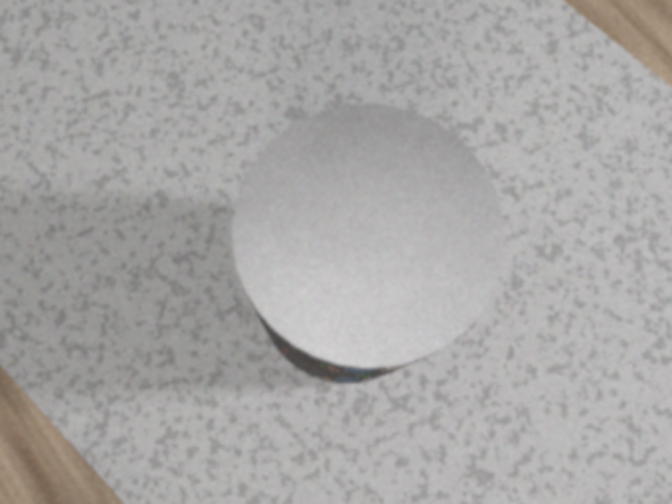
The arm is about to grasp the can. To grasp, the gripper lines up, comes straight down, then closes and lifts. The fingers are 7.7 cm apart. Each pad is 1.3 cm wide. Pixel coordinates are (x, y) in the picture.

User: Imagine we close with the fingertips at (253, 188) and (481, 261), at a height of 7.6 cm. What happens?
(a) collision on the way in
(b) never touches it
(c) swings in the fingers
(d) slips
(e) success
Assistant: e
